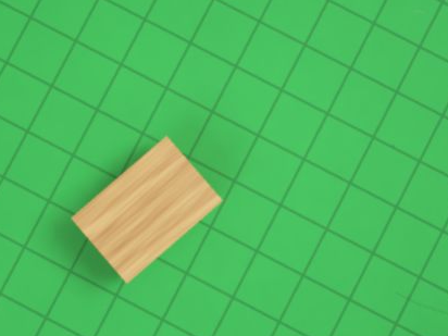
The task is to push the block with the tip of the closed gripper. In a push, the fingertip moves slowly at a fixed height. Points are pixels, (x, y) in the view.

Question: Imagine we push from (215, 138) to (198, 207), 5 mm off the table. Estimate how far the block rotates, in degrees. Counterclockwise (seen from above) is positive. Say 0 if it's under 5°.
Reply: -25
